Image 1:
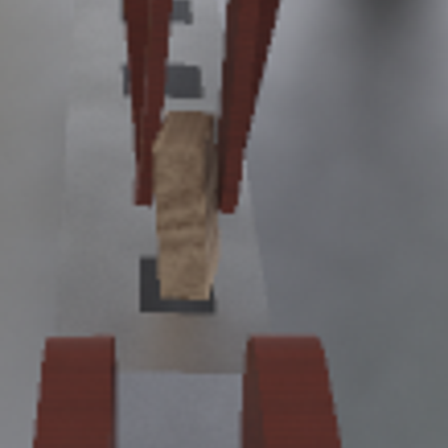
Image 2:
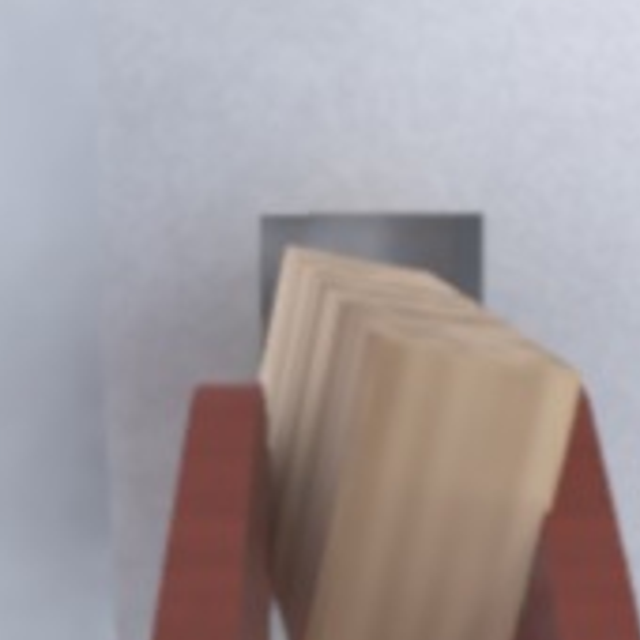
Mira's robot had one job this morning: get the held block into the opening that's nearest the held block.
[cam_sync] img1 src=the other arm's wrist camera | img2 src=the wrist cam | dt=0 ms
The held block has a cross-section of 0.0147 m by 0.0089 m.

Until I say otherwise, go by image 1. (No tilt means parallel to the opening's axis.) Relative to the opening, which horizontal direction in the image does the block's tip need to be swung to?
Left
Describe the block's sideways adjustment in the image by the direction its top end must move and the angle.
Right, 5°
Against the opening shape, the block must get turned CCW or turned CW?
CCW
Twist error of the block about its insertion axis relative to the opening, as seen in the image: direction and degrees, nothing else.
clockwise 12°
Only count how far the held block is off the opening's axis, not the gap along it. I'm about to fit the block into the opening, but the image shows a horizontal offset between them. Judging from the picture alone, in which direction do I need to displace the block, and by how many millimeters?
Left, 2.6 mm.
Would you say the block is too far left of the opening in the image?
No
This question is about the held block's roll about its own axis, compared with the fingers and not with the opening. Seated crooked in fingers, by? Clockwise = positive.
+12°
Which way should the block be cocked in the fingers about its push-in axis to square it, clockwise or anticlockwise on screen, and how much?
anticlockwise, 12°
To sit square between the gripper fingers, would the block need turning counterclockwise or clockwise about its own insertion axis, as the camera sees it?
Counterclockwise
